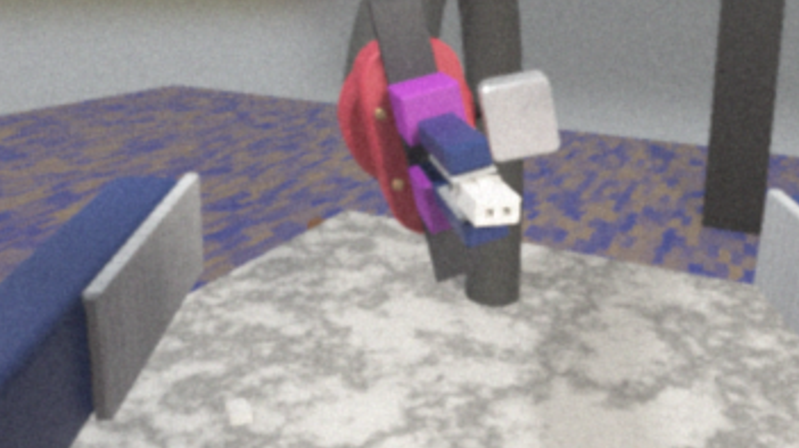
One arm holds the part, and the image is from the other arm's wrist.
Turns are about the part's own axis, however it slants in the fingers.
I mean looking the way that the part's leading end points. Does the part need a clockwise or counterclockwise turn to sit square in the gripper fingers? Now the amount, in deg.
clockwise, 15°

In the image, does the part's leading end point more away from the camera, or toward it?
toward

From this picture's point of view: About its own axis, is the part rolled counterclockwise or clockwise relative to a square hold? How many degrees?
clockwise, 15°
